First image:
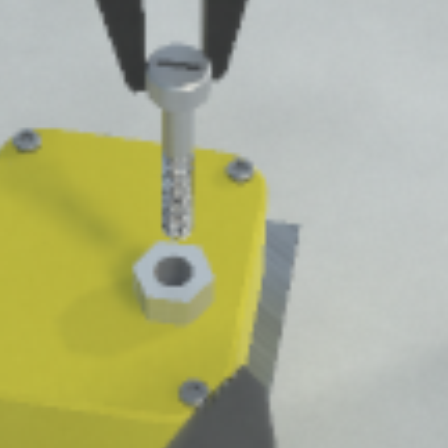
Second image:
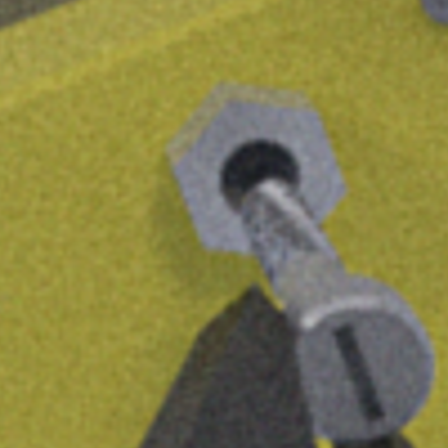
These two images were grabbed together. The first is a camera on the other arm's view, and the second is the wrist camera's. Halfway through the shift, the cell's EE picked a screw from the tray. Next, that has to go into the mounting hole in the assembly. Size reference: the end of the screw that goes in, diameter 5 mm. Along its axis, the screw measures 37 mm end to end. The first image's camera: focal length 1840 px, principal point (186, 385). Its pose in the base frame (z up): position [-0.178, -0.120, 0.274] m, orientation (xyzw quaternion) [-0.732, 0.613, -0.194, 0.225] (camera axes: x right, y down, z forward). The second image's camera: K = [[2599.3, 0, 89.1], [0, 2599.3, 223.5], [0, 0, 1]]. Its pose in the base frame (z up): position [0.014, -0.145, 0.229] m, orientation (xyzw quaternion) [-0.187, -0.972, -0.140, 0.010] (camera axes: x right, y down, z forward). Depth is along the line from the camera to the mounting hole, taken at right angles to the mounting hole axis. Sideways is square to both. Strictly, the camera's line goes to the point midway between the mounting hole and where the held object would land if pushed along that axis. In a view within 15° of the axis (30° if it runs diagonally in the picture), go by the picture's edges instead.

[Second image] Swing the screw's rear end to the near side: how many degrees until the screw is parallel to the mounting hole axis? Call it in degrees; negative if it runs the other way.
0
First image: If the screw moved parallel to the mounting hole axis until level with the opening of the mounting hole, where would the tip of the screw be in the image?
(177, 270)
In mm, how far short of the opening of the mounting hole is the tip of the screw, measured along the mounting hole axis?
10.8 mm
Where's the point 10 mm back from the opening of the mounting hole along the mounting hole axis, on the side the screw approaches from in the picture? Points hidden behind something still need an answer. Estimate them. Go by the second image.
(278, 214)
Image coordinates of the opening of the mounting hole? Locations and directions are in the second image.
(260, 179)
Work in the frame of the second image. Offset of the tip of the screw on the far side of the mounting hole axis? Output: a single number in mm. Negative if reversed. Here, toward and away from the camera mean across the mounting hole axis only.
-0.6
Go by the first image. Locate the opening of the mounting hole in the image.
(173, 271)
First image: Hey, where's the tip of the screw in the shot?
(177, 228)
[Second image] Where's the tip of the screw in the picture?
(273, 212)
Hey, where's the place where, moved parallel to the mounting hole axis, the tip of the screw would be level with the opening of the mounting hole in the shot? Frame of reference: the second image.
(253, 175)
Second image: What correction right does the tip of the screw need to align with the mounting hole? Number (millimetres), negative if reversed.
0.3
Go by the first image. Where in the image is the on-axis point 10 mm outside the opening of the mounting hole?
(173, 232)
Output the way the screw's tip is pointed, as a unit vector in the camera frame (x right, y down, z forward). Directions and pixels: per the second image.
[-0.07, -0.27, 0.96]
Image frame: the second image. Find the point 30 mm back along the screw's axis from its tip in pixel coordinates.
(340, 338)
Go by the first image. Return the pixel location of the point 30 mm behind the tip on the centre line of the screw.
(178, 97)
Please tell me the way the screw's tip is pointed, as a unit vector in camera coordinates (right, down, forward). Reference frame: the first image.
[-0.01, 0.57, 0.82]
